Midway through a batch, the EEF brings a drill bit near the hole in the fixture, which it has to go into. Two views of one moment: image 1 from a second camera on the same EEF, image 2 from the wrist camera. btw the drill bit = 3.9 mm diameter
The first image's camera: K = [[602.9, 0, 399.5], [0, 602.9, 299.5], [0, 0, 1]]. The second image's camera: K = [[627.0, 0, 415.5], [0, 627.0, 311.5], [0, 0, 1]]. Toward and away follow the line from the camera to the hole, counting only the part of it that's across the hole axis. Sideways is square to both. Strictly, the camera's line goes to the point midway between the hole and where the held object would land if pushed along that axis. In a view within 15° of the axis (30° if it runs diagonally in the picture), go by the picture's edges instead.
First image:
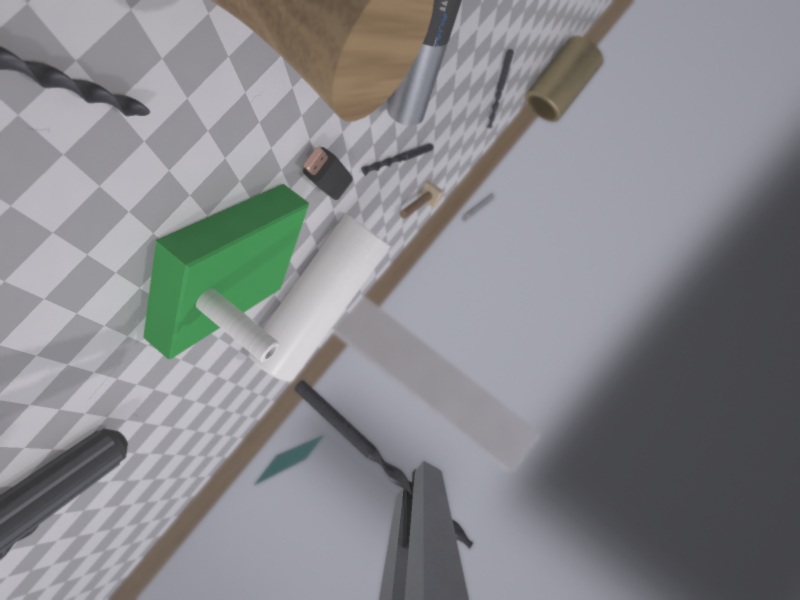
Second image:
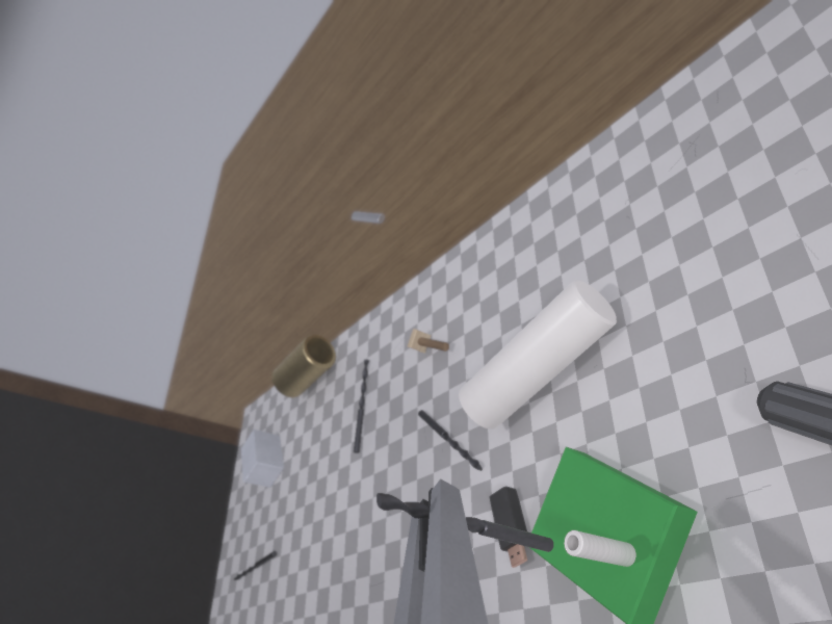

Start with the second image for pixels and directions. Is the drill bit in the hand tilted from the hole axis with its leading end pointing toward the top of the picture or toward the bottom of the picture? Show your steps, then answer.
Leading end at (549, 545)
50 mm back along its center line: (416, 510)
If it were straight, that would be at (410, 515)
The difference has a component of 6.9 px toward the top of the picture
At about 4.26 px/mm, that's 6.9 / 4.26 = 1.6 mm
Its back end leans asin(1.6 / 50) = 2° that way, so its leading end points toward the bottom of the picture
So: Down
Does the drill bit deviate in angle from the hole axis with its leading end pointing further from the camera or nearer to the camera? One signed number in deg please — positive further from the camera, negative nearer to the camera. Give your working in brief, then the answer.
Leading end at (549, 545)
50 mm back along its center line: (416, 510)
If it were straight, that would be at (410, 515)
The difference has a component of 5.3 px nearer to the camera
At about 2.36 px/mm, that's 5.3 / 2.36 = 2.2 mm
Its back end leans asin(2.2 / 50) = 3° that way, so its leading end points further from the camera
So: +3
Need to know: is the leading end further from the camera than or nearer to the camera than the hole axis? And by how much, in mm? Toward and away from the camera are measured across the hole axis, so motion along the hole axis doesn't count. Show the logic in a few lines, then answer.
The second image: leading end at (549, 545), hole at (572, 542)
The first image: leading end at (298, 384), hole at (270, 352)
Let g be the gap along the axis, d the offset away from the second image's camera, and s the offset downward in the second image
s ≈ 2.0 mm
In the second image it looks 6.3 mm out along the axis: 0.65 g + 0.76 d - 0.01 s = 6.3
In the first image it looks 11.3 mm out along the axis: 0.95 g + 0.09 d - 0.28 s = 11.3
Solving: g = 12.7 mm, d = -2.6 mm
So: 2.6 mm nearer
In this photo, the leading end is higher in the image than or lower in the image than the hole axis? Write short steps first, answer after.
Leading end at (549, 545), hole at (572, 542)
Gap along the axis ≈ 12.6 mm
Pushed straight in, it lands at (578, 551)
Its miss has a component of 7.0 px toward the bottom of the picture
Scale that way ≈ 3.51 px/mm
Offset = 7.0 / 3.51 = 2.0 mm
So: Lower
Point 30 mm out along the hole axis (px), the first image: (351, 420)
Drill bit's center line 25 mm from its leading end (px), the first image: (365, 446)
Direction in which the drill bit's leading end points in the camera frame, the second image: [0.76, 0.37, 0.53]
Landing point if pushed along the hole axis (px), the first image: (264, 355)
